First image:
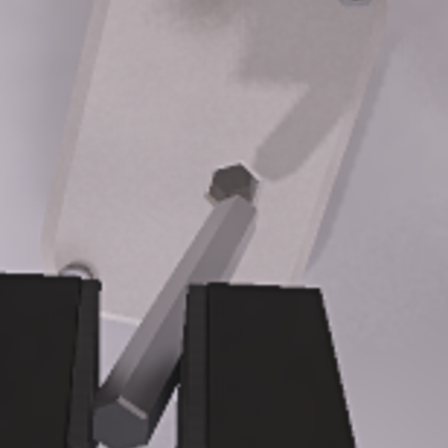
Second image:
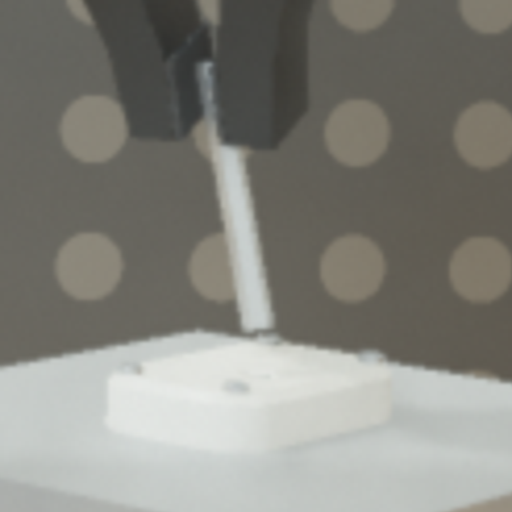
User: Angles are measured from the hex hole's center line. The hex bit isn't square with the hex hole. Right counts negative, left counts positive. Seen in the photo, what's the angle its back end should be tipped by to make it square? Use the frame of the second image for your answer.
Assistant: -12°
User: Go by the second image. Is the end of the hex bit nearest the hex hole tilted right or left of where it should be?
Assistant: right
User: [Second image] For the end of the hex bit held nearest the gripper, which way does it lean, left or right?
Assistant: left
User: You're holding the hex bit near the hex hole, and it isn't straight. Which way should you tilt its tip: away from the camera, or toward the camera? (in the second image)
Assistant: away
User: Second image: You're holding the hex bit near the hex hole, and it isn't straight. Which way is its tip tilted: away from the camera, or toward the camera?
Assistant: toward
